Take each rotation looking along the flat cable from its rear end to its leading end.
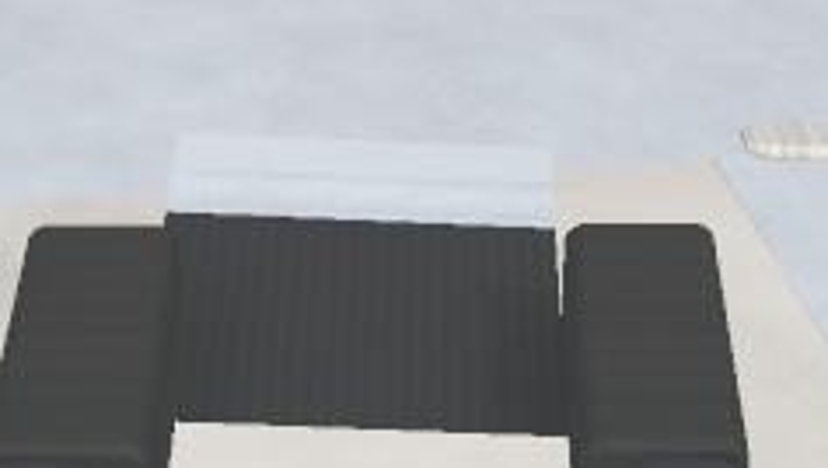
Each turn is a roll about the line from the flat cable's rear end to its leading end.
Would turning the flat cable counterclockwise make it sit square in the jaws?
Yes
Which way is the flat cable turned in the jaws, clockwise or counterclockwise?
Clockwise
